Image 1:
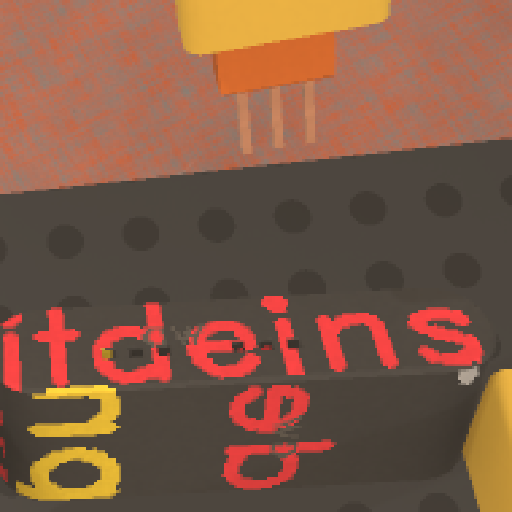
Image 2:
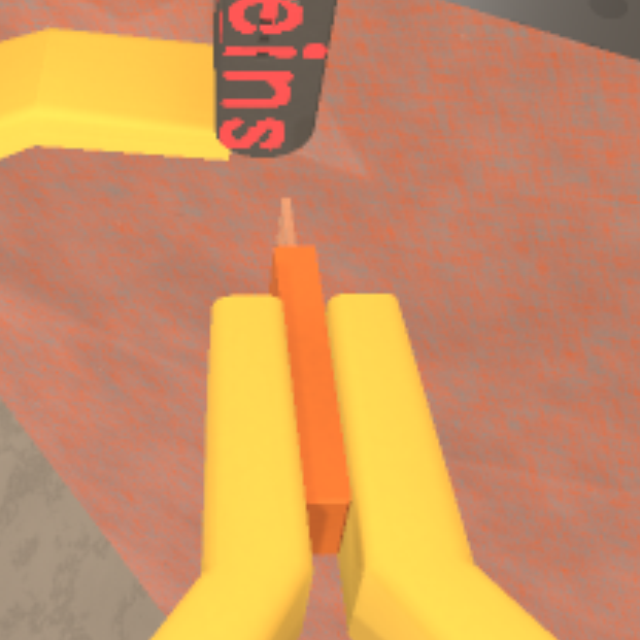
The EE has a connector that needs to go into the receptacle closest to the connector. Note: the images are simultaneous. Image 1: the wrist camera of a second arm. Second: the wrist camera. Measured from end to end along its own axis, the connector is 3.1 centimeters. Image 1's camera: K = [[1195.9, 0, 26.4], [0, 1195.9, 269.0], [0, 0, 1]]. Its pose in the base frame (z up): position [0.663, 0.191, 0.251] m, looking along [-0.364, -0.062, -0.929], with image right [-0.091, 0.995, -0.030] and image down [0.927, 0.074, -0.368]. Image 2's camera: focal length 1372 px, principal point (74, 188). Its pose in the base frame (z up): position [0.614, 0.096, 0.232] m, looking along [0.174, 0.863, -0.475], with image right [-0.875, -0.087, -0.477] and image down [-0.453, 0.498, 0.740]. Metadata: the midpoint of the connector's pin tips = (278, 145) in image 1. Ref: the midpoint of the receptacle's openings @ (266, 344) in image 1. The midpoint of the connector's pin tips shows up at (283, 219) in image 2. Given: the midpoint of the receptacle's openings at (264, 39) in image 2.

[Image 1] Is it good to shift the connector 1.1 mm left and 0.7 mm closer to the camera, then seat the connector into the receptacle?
Not yet. That move goes the wrong way. Swing the connector's rear end 8.4° right, pivoting on its tip. Shift the connector 1.1 mm right and 0.7 mm closer to the camera. Then slide it straight in.

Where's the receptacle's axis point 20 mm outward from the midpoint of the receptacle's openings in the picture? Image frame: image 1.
(288, 171)

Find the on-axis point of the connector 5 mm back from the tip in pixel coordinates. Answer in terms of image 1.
(274, 92)

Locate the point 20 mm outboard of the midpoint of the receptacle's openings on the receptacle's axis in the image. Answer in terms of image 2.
(271, 206)

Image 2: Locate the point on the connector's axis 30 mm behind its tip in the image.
(320, 516)

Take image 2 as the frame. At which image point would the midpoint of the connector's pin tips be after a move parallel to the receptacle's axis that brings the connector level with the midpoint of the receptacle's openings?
(274, 34)

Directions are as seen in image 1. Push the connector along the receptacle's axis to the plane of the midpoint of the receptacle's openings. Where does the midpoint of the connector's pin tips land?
(255, 337)

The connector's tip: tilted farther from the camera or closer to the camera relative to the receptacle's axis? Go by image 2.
Farther
